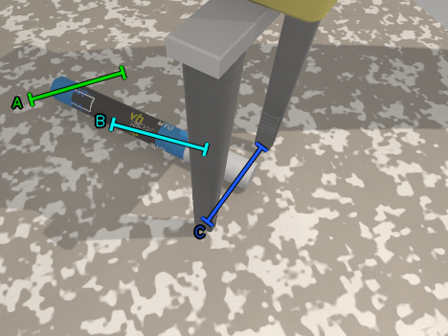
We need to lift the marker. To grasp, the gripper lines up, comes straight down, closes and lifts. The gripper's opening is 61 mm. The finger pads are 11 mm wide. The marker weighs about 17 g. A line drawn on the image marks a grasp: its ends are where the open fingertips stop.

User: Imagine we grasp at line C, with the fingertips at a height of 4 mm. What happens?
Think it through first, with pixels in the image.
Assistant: Open fingertips: (207, 221) and (261, 147)
Way in: clear.
The fingers overlap it by 12 mm from their tips.
Width at the pads: 15 mm
Once gripped, the pads press on it head-on.
Weight: about 17 g
Center of mass: (148, 128), 63 mm horizontally from the middle of where it's gripped
The pads can hold that.
Answer: It's held firmly, and lifts cleanly.
